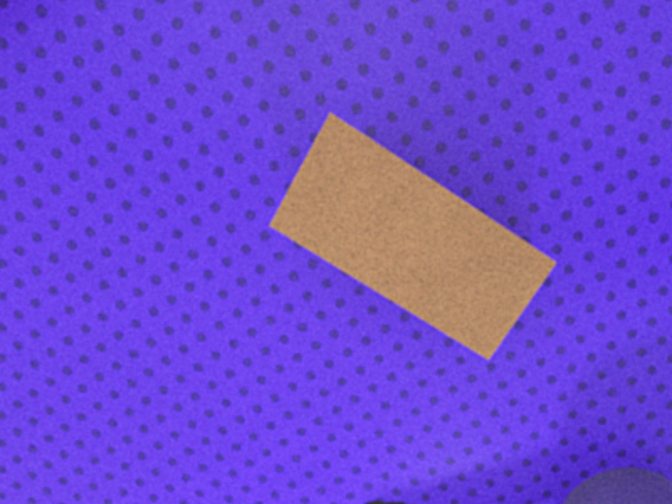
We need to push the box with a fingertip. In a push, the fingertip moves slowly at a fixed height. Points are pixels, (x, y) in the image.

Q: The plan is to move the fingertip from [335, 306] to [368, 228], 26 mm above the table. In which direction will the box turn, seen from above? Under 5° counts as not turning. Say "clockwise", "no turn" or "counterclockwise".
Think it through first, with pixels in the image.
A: In the image, it goes mostly up.
The center of mass is at [416, 241].
The push's line passes left of the center of mass.
Pushing up, left of the center of mass, turns it clockwise.
Answer: clockwise
